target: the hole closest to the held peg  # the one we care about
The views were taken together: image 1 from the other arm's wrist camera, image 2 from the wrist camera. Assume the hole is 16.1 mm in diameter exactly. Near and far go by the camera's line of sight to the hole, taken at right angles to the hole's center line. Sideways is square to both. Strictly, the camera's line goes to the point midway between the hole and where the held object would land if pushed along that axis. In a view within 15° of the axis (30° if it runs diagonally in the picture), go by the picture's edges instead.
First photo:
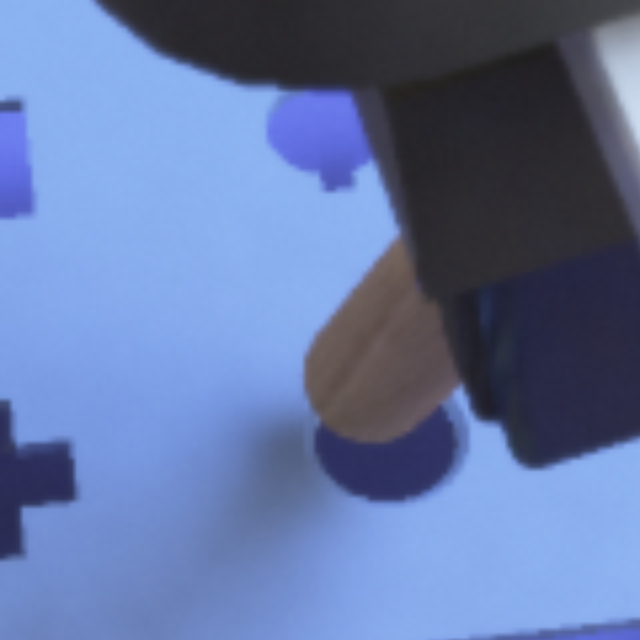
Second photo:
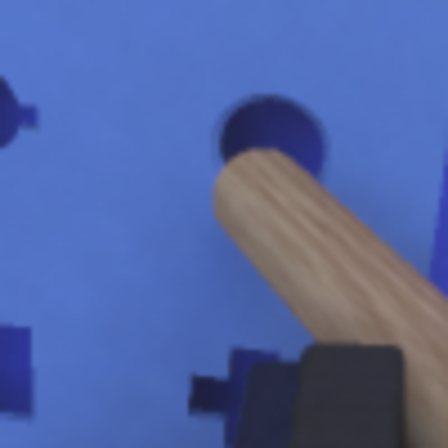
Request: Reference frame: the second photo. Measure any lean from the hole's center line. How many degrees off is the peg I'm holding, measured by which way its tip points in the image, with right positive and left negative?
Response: -20°
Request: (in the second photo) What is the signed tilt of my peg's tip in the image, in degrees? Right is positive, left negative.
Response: -20°
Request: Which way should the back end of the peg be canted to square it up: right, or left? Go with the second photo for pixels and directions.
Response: It should be canted left.
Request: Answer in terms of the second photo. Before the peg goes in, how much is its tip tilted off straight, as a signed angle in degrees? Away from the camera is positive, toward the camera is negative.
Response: +13°
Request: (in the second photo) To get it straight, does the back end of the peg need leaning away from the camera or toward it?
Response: Away from the camera
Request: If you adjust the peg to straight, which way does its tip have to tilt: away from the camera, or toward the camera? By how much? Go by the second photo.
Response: Toward the camera, 13 degrees
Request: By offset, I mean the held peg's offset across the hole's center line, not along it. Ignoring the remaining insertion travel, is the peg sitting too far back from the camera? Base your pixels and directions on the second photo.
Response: Yes.
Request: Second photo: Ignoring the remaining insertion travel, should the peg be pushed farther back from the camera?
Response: No.
